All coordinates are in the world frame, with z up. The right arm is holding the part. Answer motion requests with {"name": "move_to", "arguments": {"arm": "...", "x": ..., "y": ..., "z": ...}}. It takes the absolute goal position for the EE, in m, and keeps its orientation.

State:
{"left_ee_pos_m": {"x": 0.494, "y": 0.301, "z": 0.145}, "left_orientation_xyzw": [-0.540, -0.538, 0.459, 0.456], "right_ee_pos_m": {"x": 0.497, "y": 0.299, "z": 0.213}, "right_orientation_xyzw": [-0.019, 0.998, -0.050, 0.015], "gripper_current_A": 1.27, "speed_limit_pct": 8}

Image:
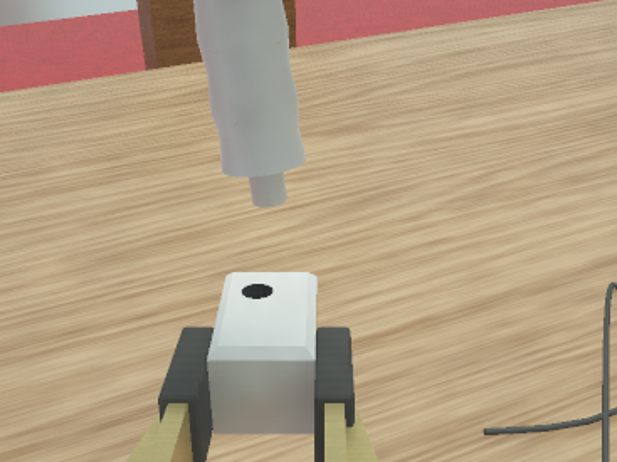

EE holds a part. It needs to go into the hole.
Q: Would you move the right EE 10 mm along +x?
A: {"name": "move_to", "arguments": {"arm": "right", "x": 0.507, "y": 0.299, "z": 0.213}}
